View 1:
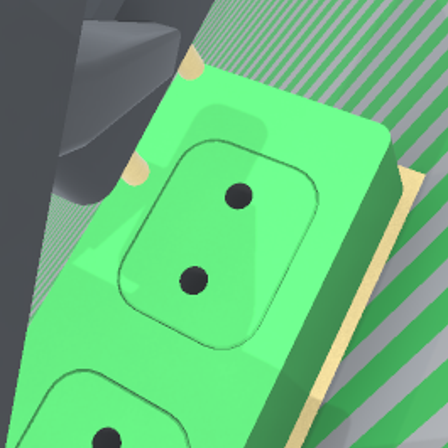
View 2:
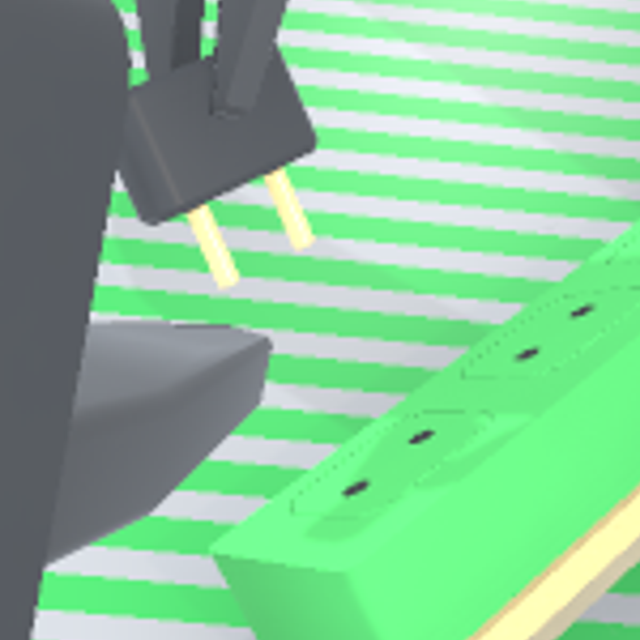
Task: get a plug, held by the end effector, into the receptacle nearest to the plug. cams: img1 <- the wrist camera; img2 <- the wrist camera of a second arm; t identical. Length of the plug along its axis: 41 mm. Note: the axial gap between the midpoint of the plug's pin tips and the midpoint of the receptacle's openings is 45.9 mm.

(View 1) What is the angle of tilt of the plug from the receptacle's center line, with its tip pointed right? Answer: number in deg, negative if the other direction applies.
+0.4

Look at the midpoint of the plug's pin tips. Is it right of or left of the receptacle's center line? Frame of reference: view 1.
Right

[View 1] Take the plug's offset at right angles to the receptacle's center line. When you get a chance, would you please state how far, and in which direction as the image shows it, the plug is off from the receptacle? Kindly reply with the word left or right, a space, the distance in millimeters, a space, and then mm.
right 3.7 mm

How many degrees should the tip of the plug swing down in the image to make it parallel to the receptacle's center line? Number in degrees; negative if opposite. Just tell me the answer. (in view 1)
+5.7

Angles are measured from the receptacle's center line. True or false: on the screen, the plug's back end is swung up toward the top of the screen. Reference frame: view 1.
False
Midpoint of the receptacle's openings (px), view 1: (216,237)
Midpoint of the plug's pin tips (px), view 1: (165,120)
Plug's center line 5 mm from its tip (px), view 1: (155,107)
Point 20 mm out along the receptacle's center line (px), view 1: (188,196)
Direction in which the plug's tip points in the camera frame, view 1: [0.32, 0.45, 0.83]
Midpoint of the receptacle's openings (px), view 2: (389,462)
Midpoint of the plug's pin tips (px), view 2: (268,265)
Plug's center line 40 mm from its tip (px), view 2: (183,71)
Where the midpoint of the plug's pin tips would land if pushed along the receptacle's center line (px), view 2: (371,469)
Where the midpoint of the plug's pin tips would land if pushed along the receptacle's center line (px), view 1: (234,230)

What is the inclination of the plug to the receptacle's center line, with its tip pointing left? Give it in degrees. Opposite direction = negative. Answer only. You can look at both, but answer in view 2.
+2.8
